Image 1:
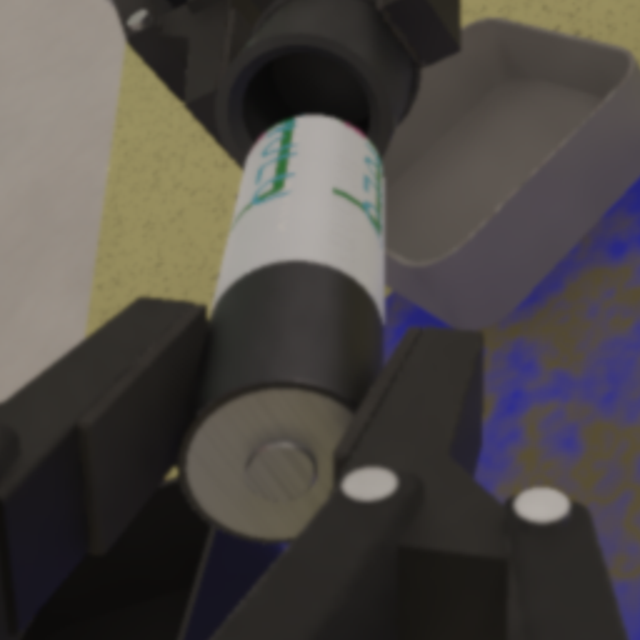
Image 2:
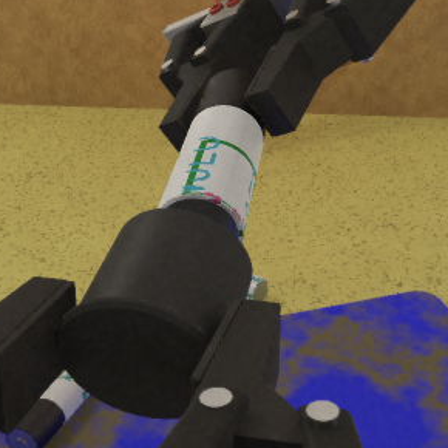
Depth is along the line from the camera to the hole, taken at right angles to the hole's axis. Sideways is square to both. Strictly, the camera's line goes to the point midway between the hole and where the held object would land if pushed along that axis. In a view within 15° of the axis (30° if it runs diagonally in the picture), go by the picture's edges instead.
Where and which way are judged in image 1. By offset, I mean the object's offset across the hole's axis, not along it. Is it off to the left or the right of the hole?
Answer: right
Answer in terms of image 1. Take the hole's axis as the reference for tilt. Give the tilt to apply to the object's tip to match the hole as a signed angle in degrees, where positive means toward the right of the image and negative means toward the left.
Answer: +9°
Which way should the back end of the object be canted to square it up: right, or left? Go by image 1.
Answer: It should be canted left.
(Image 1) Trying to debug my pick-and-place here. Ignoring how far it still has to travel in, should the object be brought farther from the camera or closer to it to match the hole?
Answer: Closer
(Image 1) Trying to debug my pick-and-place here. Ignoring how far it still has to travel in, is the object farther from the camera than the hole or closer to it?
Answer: Farther
